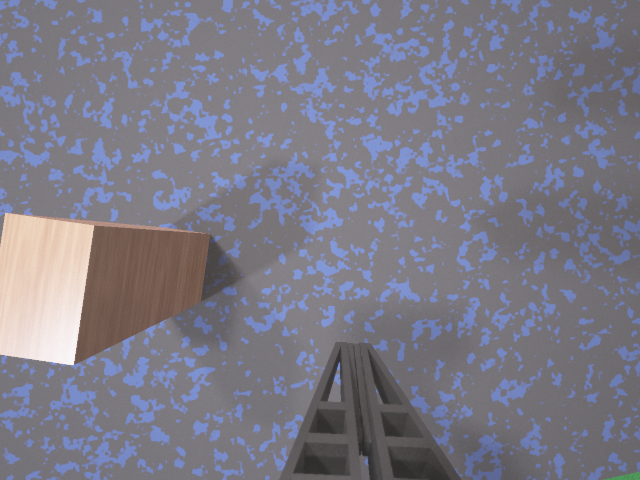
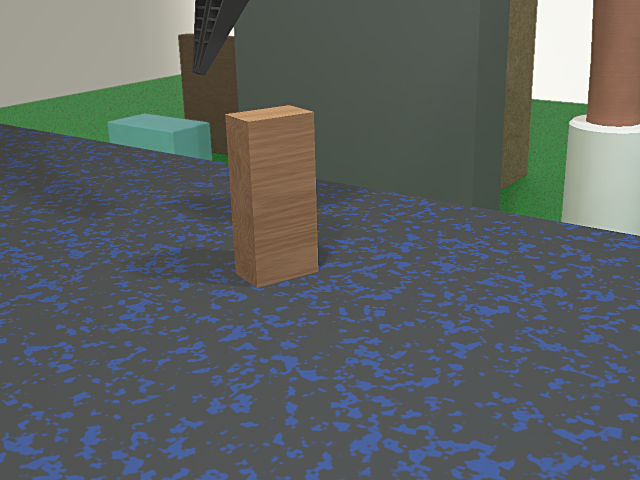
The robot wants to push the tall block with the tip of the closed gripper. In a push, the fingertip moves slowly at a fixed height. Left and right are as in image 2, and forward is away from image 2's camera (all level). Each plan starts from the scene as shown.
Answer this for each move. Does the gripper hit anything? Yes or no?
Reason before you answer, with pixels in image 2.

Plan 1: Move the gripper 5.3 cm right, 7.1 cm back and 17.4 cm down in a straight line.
Path of the gripper's tip: [198, 73] to [278, 337]
Height above the table: 11.9 cm to -5.5 cm
After 11.8 cm, the body of the gripper hits the tall block at [246, 112].
Answer: Yes

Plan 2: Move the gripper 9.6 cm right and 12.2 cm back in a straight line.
Path of the gripper's tip: [198, 73] to [336, 101]
Height above the table: 11.9 cm to 11.9 cm
Nothing is in the way.
Answer: No

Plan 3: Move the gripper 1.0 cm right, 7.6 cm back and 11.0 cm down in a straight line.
Path of the gripper's tip: [198, 73] to [210, 257]
Height above the table: 11.9 cm to 0.8 cm
After 11.4 cm, the body of the gripper hits the tall block at [289, 105].
Answer: Yes

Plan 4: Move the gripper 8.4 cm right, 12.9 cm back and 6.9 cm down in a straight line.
Path of the gripper's tip: [198, 73] to [319, 221]
Height above the table: 11.9 cm to 4.9 cm
After 8.5 cm, a finger hits the tall block at [283, 106].
Answer: Yes
